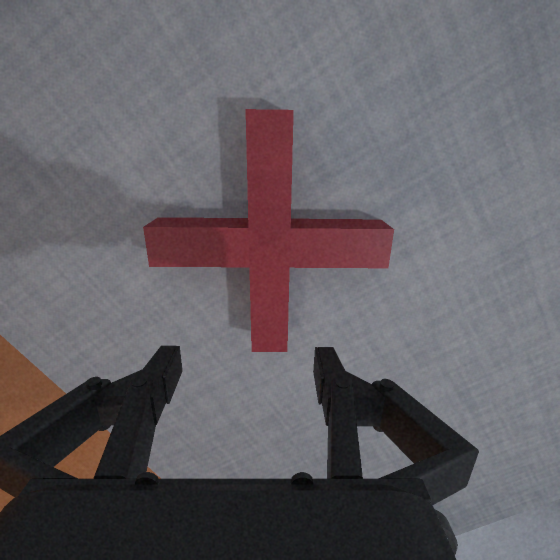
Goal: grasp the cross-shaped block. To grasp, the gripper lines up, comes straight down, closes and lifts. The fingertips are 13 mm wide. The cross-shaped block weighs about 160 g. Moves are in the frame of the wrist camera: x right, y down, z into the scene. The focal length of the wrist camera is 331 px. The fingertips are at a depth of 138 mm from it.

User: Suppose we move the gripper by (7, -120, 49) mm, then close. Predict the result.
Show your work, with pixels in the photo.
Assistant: Open fingertips: (220, 124) and (318, 126)
Their height above the table: 10 mm
Way in: clear.
The fingers overlap it by 16 mm from their tips.
Width at the pads: 24 mm
Once gripped, the pads press on it head-on.
Weight: about 160 g
Center of mass: (269, 242), 67 mm horizontally from the middle of where it's gripped
The pads can hold that.
Answer: It's held firmly, and lifts cleanly.

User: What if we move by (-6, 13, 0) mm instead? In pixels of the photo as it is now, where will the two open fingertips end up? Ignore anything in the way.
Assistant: (166, 388) and (299, 389)

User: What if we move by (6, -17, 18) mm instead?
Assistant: (206, 314) and (323, 315)

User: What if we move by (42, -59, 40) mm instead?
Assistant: (281, 230) and (384, 232)

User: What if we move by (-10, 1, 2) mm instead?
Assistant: (160, 358) and (290, 359)

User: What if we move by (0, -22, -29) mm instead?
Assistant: (154, 312) and (323, 314)

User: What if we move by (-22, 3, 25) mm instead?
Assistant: (151, 352) and (263, 353)

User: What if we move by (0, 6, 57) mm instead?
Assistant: (210, 345) and (304, 346)
